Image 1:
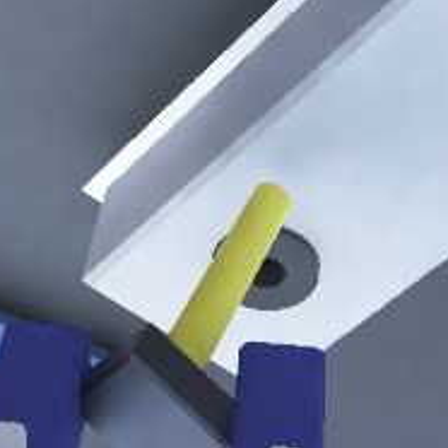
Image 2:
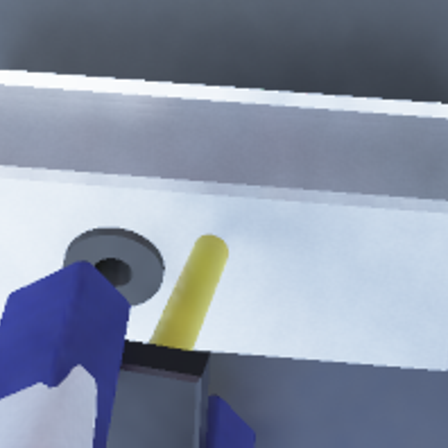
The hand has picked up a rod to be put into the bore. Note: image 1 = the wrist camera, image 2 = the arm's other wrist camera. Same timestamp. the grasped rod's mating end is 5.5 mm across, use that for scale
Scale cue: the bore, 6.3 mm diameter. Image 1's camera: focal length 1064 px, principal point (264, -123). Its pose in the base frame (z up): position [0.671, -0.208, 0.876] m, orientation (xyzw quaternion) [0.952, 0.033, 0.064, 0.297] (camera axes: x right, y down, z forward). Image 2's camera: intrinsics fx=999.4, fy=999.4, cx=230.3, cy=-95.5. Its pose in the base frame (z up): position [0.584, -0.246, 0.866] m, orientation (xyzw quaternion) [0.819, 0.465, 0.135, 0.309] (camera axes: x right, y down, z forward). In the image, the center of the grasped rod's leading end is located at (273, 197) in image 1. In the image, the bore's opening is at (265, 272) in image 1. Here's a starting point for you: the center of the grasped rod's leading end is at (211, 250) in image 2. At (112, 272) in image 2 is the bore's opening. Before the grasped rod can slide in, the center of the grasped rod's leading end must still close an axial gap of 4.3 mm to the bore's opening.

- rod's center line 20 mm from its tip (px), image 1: (213, 302)
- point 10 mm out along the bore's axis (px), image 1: (260, 329)
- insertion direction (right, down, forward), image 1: [0.06, -0.46, 0.89]
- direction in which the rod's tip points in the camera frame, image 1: [0.37, -0.38, 0.85]
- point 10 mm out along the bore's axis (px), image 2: (101, 325)
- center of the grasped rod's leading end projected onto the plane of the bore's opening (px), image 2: (213, 228)
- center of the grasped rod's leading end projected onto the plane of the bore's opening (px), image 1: (275, 174)
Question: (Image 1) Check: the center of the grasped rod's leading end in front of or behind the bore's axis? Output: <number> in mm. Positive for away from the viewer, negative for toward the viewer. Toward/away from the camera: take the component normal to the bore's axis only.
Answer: -19
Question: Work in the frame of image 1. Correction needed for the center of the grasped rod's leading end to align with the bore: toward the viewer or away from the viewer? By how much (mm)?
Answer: away, 19 mm
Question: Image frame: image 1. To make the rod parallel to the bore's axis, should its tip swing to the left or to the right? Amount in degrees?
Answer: left, 18 deg
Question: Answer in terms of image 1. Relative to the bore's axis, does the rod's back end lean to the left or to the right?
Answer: left
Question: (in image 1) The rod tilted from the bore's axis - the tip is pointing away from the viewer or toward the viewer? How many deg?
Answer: away, 2 deg
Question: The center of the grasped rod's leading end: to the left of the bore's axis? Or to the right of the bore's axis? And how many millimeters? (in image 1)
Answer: 0 mm
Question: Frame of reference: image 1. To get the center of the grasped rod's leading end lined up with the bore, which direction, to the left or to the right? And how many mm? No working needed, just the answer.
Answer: 0 mm
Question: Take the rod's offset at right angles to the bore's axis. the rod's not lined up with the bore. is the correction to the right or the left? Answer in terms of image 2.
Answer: to the left
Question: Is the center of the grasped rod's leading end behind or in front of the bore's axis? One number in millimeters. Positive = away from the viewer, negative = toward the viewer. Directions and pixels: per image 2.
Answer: -13
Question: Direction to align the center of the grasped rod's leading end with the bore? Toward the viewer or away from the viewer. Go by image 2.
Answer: away
